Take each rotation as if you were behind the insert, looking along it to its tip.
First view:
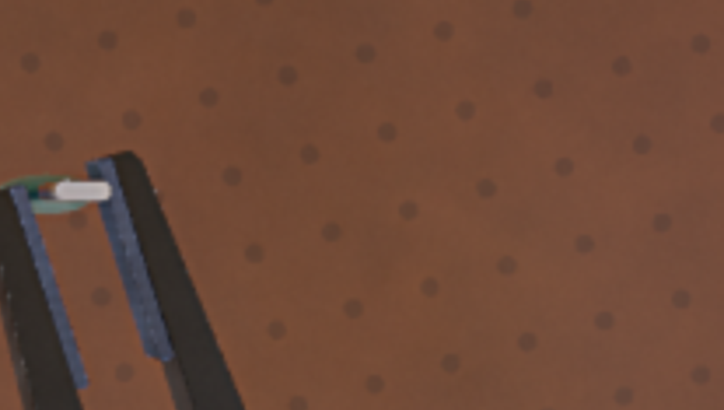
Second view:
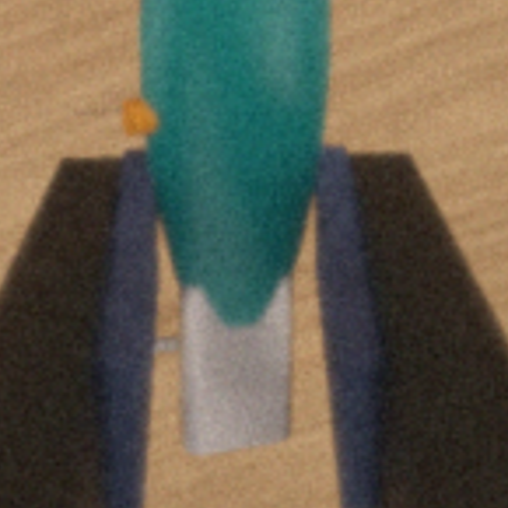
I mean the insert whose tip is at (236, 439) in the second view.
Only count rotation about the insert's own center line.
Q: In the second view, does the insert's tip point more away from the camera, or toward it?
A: Away
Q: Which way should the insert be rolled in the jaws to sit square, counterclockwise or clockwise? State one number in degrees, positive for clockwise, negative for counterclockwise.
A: +18
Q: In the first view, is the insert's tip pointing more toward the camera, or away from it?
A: Toward
